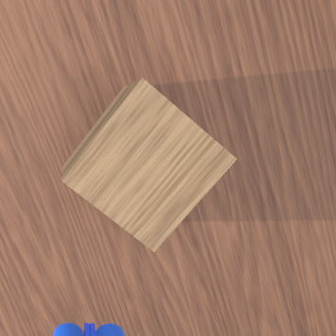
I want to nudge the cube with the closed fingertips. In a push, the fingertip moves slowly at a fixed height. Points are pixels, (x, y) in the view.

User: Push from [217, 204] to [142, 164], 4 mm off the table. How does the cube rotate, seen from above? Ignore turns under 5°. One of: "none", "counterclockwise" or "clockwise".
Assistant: none
